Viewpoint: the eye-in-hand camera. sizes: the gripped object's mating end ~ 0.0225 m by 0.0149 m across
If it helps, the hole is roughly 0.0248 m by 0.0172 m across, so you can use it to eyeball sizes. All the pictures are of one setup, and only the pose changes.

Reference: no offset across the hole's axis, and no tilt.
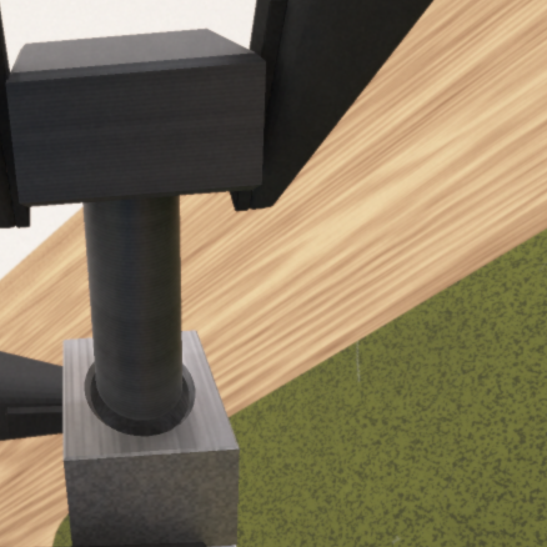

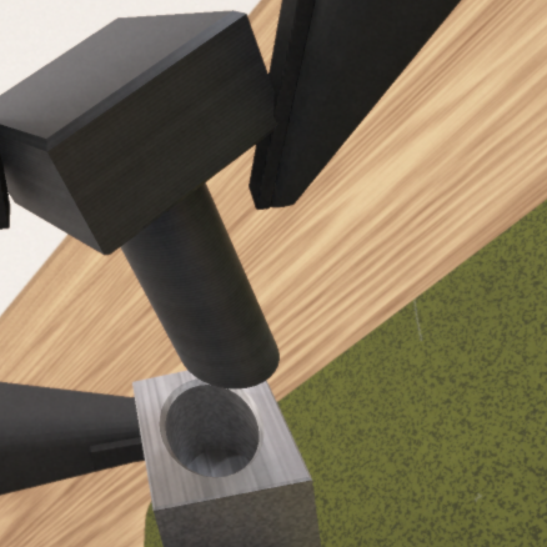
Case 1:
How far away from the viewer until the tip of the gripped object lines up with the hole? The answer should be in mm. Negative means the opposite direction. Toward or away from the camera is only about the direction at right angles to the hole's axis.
0.6

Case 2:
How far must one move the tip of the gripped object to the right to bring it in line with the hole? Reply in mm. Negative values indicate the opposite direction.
-5.4

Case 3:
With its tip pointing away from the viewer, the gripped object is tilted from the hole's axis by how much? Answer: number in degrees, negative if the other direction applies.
5

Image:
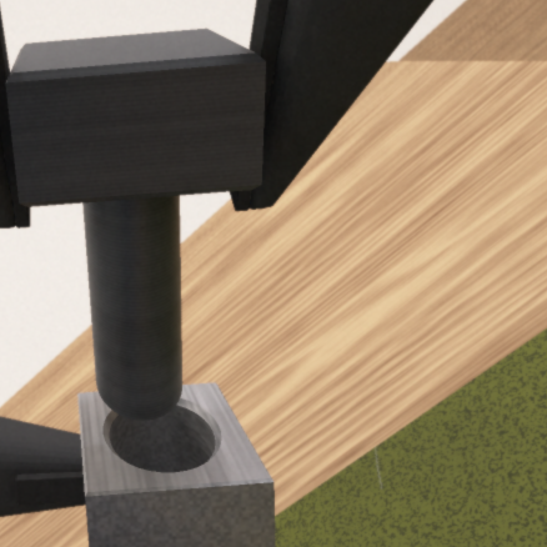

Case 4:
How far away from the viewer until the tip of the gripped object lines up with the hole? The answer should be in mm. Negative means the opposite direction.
-6.5

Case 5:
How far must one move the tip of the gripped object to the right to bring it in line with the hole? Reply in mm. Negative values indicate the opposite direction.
3.3

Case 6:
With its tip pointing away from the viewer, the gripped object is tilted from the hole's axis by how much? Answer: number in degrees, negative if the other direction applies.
12

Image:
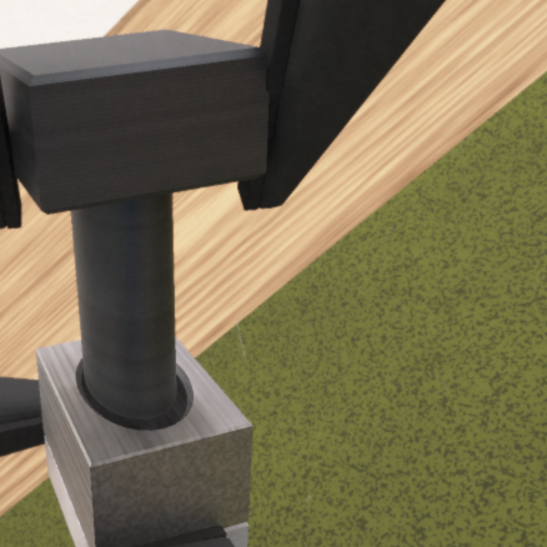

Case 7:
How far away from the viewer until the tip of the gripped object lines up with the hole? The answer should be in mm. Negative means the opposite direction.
-0.3

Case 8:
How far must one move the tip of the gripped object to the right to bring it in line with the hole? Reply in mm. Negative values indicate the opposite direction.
0.6

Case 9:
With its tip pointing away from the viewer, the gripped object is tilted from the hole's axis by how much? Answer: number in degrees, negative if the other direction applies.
0

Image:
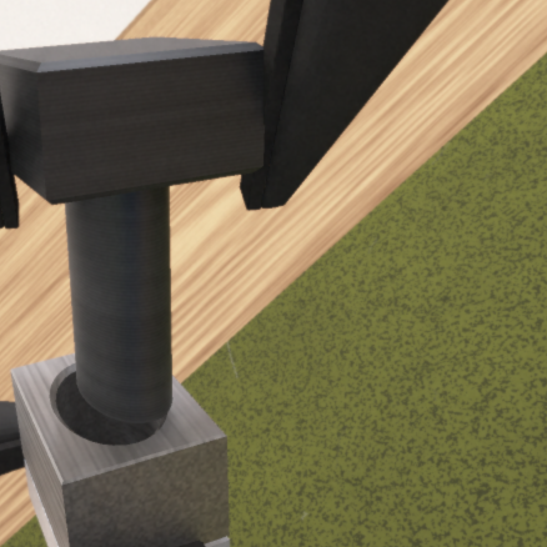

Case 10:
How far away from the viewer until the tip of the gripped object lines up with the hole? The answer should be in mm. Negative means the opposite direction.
-0.5

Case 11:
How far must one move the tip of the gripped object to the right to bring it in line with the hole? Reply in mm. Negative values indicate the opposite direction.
-2.9

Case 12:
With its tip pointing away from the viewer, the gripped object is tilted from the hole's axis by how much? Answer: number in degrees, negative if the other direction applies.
-1
